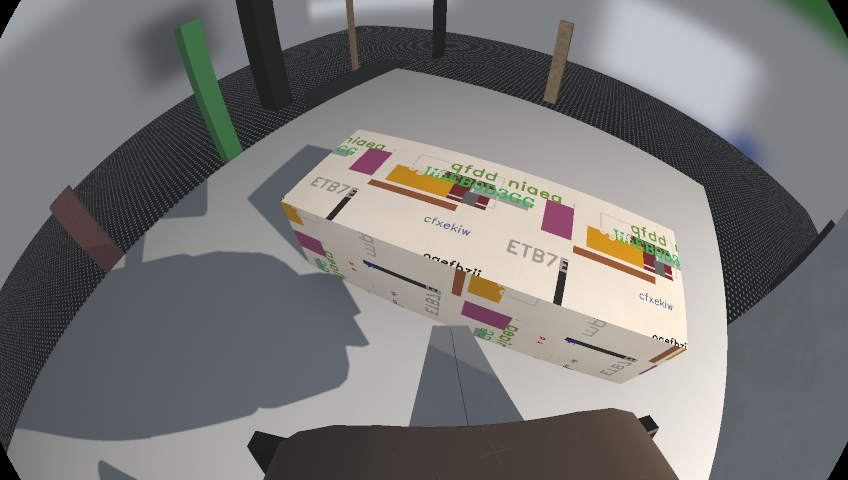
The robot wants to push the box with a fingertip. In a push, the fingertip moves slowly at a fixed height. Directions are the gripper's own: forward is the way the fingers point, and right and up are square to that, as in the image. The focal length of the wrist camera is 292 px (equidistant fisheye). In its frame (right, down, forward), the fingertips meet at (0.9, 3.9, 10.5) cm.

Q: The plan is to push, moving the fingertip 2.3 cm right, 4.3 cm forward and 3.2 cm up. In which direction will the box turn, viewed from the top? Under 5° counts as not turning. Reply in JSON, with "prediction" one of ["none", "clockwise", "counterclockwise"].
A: {"prediction": "none"}
